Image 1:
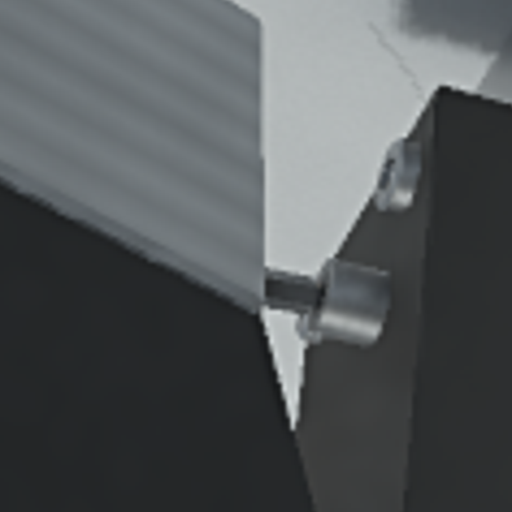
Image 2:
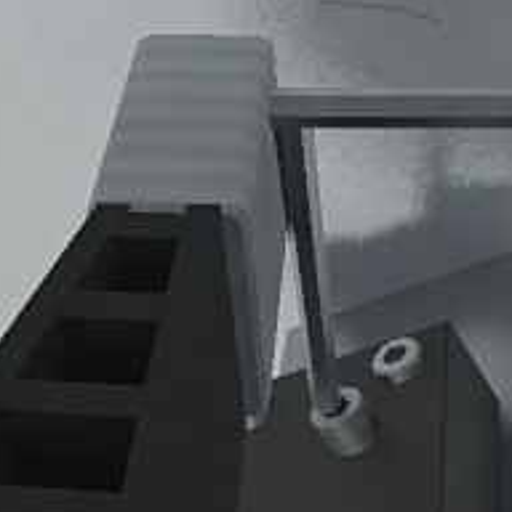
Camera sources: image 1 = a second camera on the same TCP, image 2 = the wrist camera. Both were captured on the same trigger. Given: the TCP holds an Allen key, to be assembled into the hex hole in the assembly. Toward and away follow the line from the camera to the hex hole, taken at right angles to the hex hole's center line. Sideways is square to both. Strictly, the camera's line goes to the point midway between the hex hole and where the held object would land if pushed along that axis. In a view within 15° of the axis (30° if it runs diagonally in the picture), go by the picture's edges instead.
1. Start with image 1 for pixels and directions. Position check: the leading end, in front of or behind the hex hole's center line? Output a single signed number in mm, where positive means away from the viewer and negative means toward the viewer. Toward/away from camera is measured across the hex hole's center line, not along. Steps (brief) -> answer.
Image 1: leading end at (307, 295), hex hole at (320, 294)
Image 2: leading end at (326, 403), hex hole at (335, 407)
Let g be the gap along the axis, d the offset away from image 1's camera, and s the offset downward in image 1
s ≈ 0.4 mm
In image 1 it looks 0.9 mm out along the axis: 0.98 g + 0.22 d = 0.9
In image 2 it looks -0.6 mm across the axis (right is positive): -0.43 d - 0.9 s = -0.6
Solving: g = 0.8 mm, d = 0.6 mm
Final answer: 0.6
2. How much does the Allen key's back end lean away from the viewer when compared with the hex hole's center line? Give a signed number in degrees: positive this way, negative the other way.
-34
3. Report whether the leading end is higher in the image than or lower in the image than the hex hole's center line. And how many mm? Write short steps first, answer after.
Leading end at (307, 295), hex hole at (320, 294)
Gap along the axis ≈ 0.8 mm
Pushed straight in, it lands at (317, 298)
Its miss has a component of 4.7 px toward the bottom of the picture
Scale that way ≈ 13.09 px/mm
Offset = 4.7 / 13.09 = 0.4 mm
Final answer: Lower, 0.4 mm
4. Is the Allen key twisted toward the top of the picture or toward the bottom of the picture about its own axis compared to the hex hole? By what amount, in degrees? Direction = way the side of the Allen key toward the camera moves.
Unclear from this view: somewhere between 19 degrees up and 14 degrees down. I'd look again from closer, or from another side.
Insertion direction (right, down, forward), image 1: [0.96, 0.27, 0.00]
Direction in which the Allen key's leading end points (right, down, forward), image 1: [0.79, 0.23, 0.56]
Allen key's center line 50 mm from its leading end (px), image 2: (292, 119)
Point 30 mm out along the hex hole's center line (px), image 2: (186, 193)
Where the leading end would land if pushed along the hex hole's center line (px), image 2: (330, 408)
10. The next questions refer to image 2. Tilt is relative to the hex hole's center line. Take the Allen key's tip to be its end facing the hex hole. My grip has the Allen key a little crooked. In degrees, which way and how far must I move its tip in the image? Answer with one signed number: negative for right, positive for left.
-11°
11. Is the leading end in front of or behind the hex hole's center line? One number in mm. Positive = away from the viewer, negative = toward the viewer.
0.3
